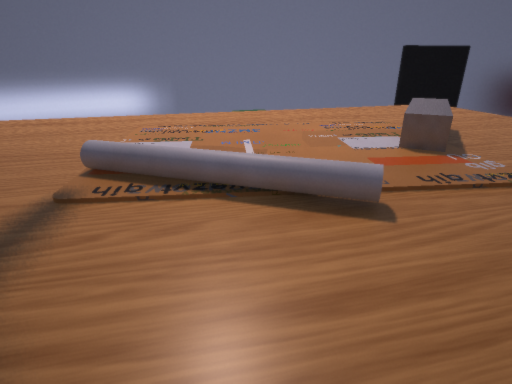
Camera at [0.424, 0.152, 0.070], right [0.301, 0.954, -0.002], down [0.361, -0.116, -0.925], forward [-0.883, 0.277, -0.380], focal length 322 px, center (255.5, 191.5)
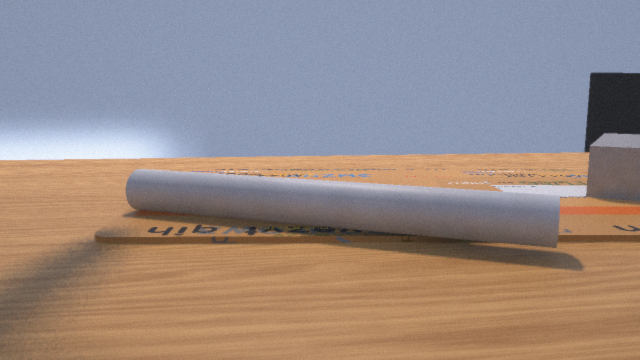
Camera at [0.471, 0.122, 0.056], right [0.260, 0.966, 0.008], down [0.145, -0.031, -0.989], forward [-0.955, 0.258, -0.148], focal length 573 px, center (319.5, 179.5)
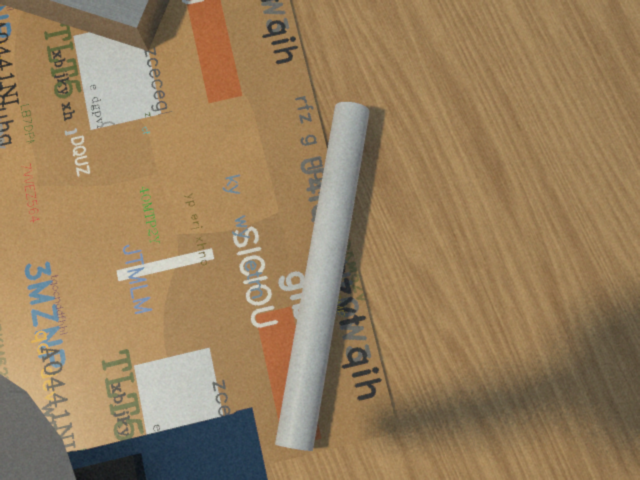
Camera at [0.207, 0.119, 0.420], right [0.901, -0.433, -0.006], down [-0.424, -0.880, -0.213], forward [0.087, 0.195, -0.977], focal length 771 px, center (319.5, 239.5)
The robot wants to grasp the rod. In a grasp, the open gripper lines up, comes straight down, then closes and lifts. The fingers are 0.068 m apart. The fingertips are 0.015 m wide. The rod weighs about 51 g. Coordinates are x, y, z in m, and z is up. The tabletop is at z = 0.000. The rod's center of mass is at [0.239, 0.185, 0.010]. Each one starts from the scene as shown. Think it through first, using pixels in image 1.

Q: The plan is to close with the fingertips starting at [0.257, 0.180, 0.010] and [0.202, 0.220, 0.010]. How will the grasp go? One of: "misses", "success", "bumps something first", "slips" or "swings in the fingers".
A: Open fingertips: [213, 177] and [254, 147]
Their height above the table: 0.010 m
Way in: clear.
The fingers overlap it by 0.010 m from their tips.
Width at the pads: 0.019 m
Once gripped, the pads press on it head-on.
Weight: about 51 g
Center of mass: [216, 166], 0.007 m horizontally from the middle of where it's gripped
The pads can hold that.
Answer: success

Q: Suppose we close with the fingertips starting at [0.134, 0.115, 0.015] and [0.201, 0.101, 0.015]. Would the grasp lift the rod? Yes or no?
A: Open fingertips: [108, 131] and [72, 154]
Their height above the table: 0.015 m
Way in: clear.
The fingers overlap it by 0.005 m from their tips.
They meet a corner or a slope.
That's too steep for friction to hold.
Answer: No

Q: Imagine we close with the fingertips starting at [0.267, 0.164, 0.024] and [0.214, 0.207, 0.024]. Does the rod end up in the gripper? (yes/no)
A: Open fingertips: [184, 159] and [240, 132]
Their height above the table: 0.024 m
Way in: clear.
Between the pads: nothing. They close 0.004 m short of it.
Answer: no
